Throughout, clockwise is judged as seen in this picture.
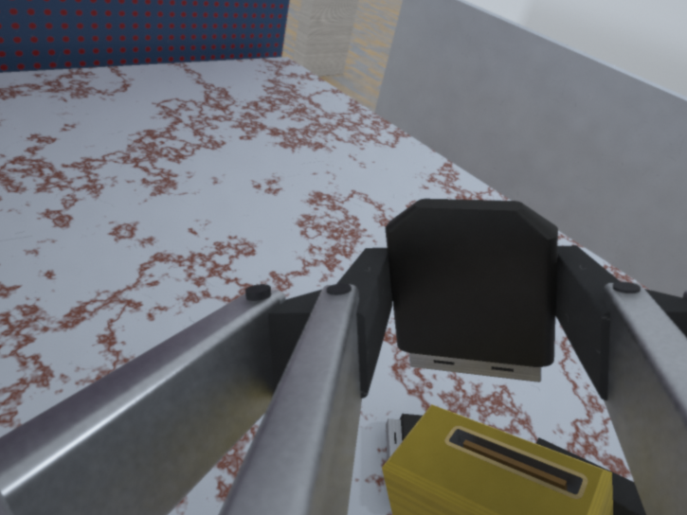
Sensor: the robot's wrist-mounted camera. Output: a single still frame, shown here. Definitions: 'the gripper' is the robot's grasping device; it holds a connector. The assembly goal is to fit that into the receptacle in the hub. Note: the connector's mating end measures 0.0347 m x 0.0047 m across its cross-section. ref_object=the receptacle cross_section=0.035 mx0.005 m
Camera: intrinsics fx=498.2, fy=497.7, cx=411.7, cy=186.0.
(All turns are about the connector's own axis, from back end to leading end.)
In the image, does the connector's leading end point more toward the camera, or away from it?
Away

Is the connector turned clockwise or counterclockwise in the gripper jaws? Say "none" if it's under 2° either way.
Clockwise

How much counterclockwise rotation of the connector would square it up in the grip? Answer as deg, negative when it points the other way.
11
